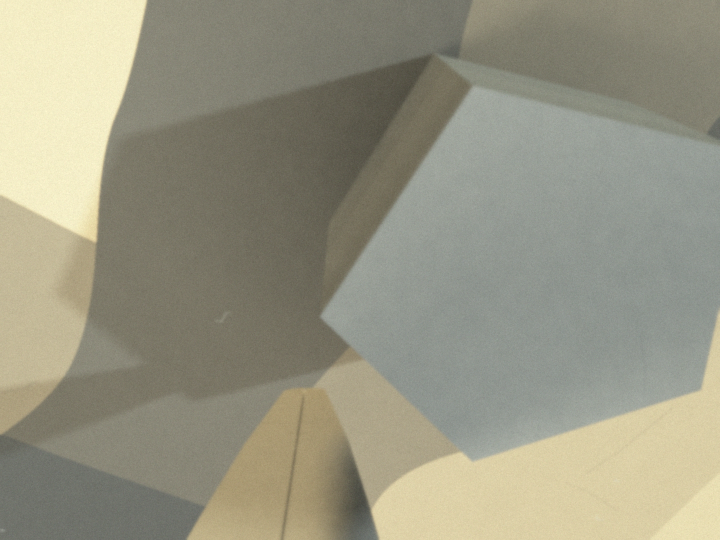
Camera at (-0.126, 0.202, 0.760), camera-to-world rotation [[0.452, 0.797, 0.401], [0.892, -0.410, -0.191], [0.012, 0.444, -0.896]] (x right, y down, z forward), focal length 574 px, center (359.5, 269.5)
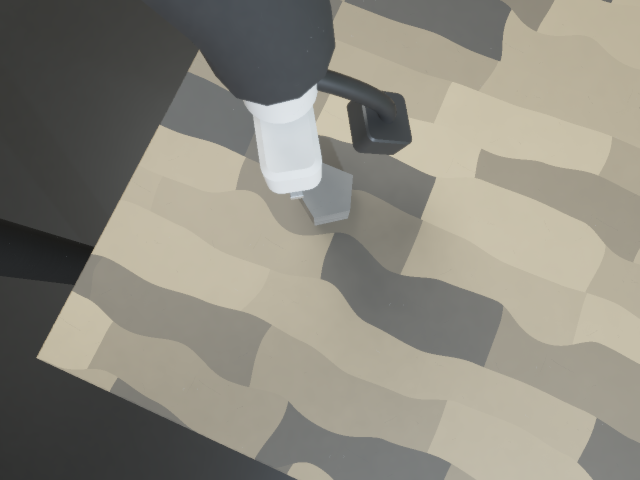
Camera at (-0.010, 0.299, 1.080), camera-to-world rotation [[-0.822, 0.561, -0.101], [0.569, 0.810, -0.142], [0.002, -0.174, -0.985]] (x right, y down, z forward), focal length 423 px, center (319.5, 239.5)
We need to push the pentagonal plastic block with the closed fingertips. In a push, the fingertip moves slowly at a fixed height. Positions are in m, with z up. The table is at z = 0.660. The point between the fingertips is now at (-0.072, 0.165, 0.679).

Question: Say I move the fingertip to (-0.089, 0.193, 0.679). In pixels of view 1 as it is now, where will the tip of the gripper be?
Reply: (407, 255)

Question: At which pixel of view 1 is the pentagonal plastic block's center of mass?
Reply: (510, 246)

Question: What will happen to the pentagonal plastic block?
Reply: It slides, and turns clockwise by about 20° (seen from above).

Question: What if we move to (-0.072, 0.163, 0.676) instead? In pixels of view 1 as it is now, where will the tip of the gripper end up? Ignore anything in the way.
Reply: (298, 392)

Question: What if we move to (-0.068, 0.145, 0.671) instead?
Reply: (231, 423)

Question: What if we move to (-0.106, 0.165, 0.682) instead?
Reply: (192, 249)

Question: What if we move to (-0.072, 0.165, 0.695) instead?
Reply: (299, 465)
